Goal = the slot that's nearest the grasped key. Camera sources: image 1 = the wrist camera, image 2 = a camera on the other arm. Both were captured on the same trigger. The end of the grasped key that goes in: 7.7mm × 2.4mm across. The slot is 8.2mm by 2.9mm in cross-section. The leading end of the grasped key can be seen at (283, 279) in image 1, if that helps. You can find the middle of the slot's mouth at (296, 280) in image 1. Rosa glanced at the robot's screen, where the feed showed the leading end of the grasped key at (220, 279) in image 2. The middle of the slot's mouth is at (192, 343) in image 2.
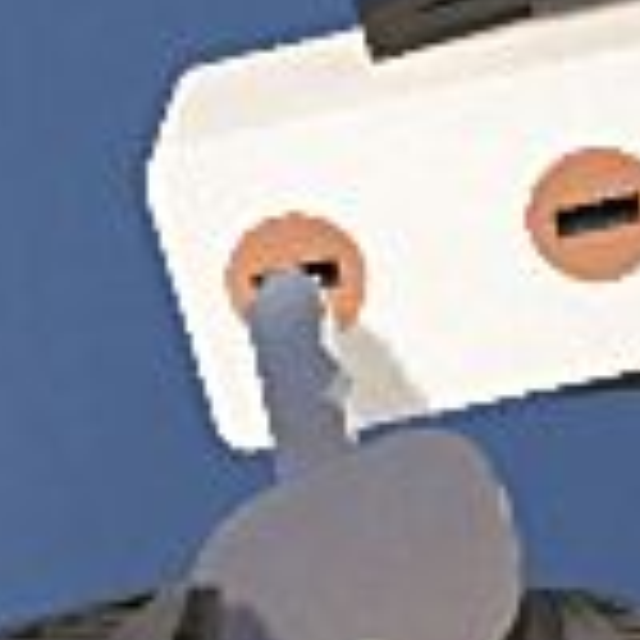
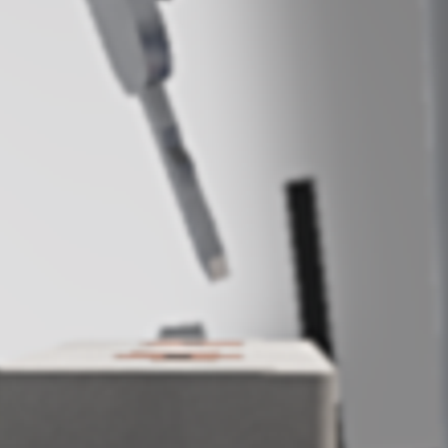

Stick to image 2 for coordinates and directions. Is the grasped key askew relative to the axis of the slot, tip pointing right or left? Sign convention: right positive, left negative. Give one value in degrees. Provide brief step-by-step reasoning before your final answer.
Tip at (220, 279)
30 mm back along its center line: (138, 54)
If it were straight, that would be at (221, 43)
The difference has a component of 82.2 px left
At about 8.08 px/mm, that's 82.2 / 8.08 = 10.2 mm
Its tail end leans asin(10.2 / 30) = 20° that way, so its tip points right
Final answer: 20
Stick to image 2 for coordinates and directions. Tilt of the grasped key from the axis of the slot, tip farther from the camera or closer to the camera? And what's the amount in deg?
farther, 6°
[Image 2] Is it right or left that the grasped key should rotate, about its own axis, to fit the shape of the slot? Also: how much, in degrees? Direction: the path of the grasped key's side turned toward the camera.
left, 13°
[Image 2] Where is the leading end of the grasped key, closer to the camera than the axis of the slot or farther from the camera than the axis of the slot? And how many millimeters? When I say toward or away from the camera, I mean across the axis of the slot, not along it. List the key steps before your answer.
Image 2: tip at (220, 279), slot at (192, 343)
Image 1: tip at (283, 279), slot at (296, 280)
Let g be the gap along the axis, d the offset away from image 2's camera, and s the offset to the right in image 2
s ≈ 3.4 mm
In image 2 it looks 8.1 mm out along the axis: 1.0 g + 0.04 d = 8.1
In image 1 it looks -1.2 mm across the axis (right is positive): -0.93 d - 0.38 s = -1.2
Solving: g = 8.1 mm, d = -0.1 mm
Final answer: closer, 0.1 mm
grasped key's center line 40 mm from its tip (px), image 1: (360, 612)
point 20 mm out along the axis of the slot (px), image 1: (287, 367)
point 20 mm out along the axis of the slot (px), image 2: (193, 184)
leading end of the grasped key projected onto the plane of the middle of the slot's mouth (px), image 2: (219, 344)
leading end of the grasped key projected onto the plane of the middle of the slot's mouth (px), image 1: (287, 247)
